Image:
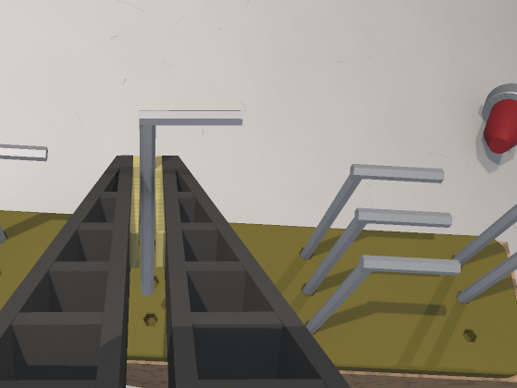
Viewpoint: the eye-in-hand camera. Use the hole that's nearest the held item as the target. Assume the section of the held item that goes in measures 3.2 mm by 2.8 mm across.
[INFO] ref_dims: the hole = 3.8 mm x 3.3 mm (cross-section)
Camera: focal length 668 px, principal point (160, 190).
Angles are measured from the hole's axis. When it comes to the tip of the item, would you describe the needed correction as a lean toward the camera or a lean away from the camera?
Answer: Away
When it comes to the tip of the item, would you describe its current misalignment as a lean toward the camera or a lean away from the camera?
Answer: Toward
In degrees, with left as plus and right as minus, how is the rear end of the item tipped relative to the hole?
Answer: +3°
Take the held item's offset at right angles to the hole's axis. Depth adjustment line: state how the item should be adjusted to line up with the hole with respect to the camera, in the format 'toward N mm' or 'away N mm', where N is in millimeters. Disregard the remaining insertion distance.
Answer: toward 1.6 mm
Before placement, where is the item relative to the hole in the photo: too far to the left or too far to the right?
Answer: It's too far to the left.
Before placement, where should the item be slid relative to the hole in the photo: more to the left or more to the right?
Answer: It should be slid more to the right.
